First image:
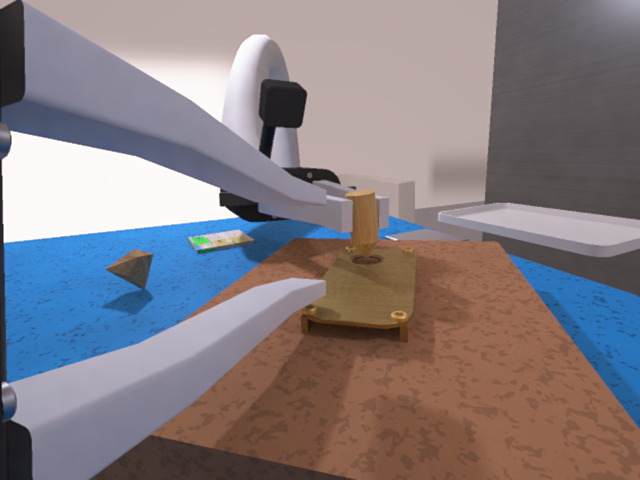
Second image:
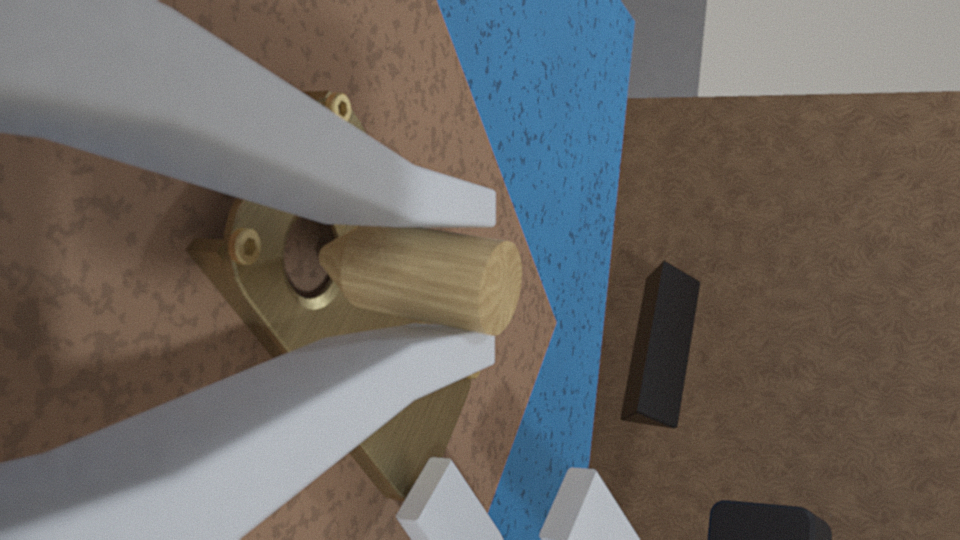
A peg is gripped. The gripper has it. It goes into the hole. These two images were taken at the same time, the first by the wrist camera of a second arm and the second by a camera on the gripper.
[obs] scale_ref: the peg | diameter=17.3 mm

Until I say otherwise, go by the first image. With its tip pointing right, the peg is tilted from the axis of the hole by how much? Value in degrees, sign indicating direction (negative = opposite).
4

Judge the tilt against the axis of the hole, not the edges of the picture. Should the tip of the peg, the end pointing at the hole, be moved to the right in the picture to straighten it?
No

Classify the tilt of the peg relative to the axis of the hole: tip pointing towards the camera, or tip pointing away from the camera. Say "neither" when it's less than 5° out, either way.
neither

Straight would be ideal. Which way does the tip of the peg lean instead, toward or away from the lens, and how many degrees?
Away from the lens, 2°

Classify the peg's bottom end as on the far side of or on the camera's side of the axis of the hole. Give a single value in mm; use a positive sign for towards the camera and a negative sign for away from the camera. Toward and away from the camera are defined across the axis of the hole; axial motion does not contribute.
0.0

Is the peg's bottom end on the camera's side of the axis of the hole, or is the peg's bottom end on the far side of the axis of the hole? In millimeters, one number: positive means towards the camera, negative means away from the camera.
0.0
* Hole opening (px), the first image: [366, 258]
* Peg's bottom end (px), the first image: [366, 255]
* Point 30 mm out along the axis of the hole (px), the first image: [365, 211]
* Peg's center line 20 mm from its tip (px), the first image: [363, 224]
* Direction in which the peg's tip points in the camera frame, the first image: [0.14, 0.95, 0.28]
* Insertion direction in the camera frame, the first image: [0.05, 0.97, 0.25]
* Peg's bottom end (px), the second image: [325, 255]
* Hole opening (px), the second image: [317, 255]
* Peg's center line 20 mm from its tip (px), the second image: [409, 271]
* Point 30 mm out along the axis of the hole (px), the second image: [448, 265]
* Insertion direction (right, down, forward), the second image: [-0.89, -0.07, 0.44]
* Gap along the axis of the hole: 1.9 mm
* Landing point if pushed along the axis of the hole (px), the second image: [317, 255]
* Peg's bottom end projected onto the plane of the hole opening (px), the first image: [366, 258]
